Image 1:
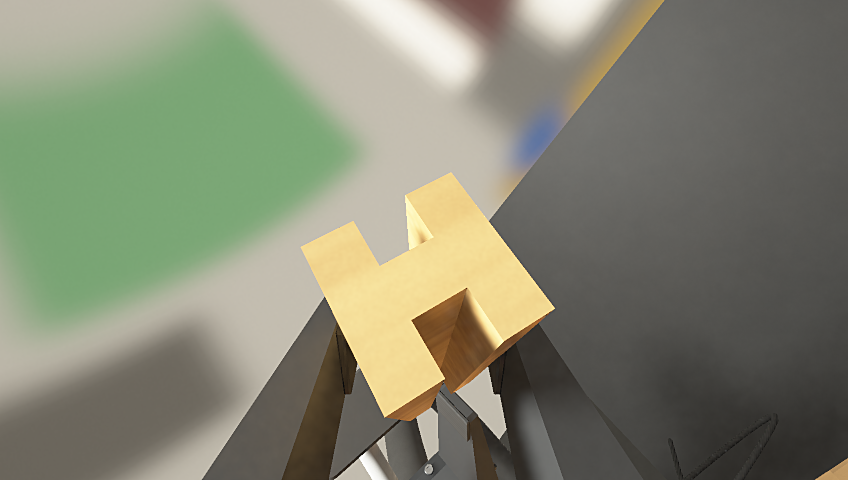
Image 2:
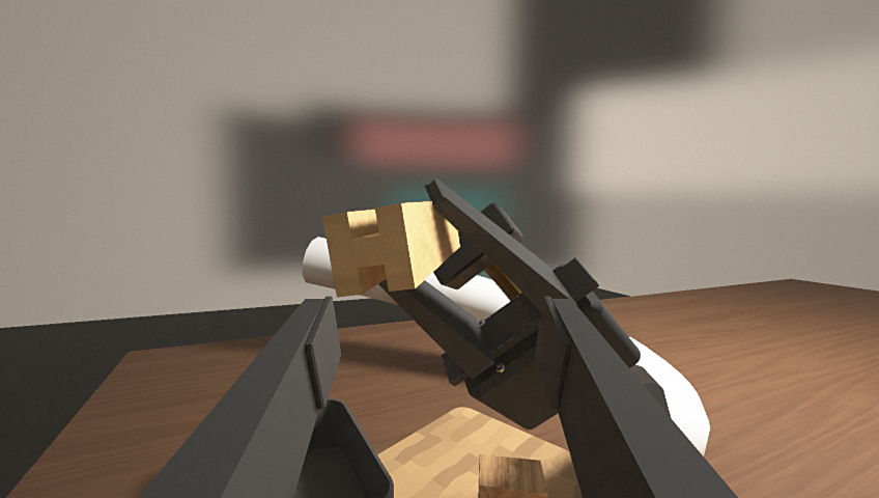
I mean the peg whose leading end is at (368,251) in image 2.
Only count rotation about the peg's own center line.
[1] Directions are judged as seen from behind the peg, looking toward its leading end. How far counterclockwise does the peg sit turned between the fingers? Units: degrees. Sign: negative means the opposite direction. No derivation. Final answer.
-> 31
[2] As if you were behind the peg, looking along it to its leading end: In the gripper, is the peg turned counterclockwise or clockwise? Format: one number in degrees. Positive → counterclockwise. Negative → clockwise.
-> 31
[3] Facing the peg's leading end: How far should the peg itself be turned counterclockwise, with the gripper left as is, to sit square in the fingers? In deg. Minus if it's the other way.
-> 31
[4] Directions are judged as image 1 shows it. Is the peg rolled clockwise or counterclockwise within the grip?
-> counterclockwise
